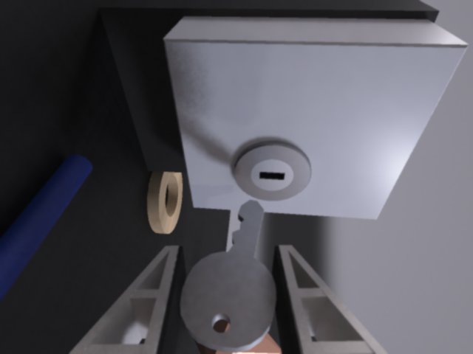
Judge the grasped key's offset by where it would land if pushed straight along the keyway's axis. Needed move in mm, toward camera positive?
5.1 mm
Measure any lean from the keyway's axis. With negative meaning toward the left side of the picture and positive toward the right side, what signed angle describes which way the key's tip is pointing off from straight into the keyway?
+8°
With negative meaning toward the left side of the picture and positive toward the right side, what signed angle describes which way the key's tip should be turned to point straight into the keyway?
-8°
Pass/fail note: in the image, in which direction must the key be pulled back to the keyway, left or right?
Right
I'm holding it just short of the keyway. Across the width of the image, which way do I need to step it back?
To the right.
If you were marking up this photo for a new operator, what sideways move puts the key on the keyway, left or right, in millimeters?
Right, 5.6 mm
